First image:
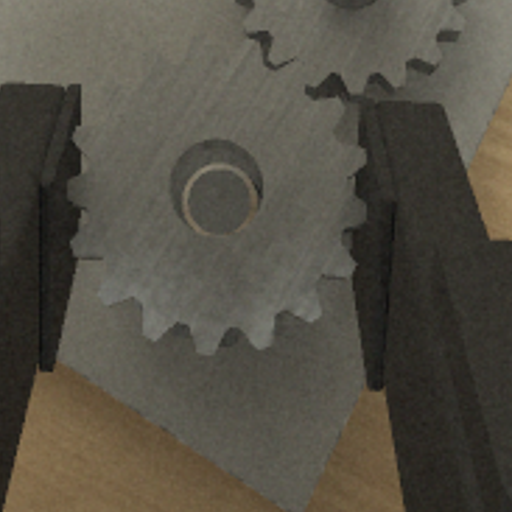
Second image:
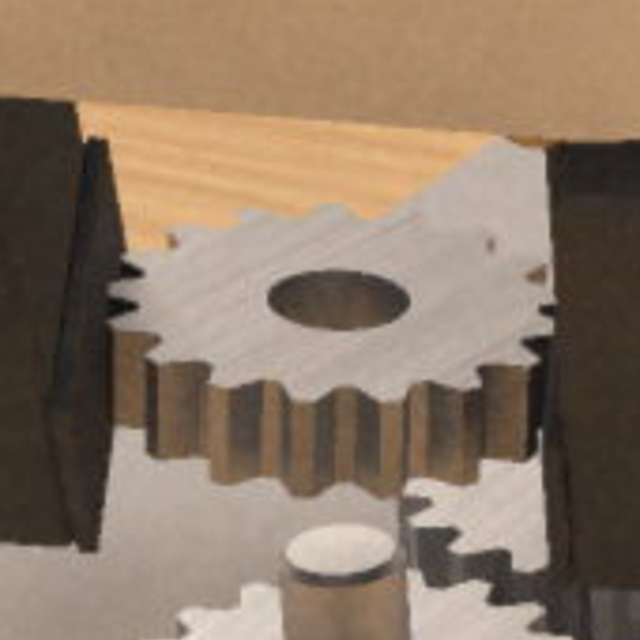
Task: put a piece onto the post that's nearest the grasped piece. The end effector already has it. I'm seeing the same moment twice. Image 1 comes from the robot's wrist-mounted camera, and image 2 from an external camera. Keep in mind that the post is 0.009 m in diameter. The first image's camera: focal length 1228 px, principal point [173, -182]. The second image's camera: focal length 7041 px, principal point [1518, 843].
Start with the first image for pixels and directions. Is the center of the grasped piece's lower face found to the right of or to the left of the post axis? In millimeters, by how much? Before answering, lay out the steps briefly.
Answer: Leading end at [216, 194], post at [219, 201]
Gap along the axis ≈ 12.2 mm
Pushed straight on, it lands at [224, 204]
Its miss has a component of 4.8 px to the right
Scale that way ≈ 8.39 px/mm
Offset = 4.8 / 8.39 = 0.6 mm
Answer: right, 0.6 mm
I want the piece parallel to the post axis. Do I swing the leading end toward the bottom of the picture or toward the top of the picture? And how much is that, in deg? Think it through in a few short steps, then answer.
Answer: Leading end at [216, 194]
10 mm back along its center line: [216, 184]
If it were straight, that would be at [208, 185]
The difference has a component of 0.7 px toward the top of the picture
At about 10.16 px/mm, that's 0.7 / 10.16 = 0.1 mm
Its tail end leans asin(0.1 / 10) = 1° that way, so its leading end points toward the bottom of the picture
Answer: up, 1°
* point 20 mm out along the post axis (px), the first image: [204, 183]
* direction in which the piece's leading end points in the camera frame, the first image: [0.03, 0.39, 0.92]
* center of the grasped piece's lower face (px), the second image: [337, 396]
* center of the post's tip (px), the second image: [341, 549]
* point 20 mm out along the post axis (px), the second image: [321, 291]
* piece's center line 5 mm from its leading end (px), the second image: [338, 331]
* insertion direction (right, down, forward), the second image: [-0.02, 0.87, 0.50]
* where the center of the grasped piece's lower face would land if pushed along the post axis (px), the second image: [348, 551]
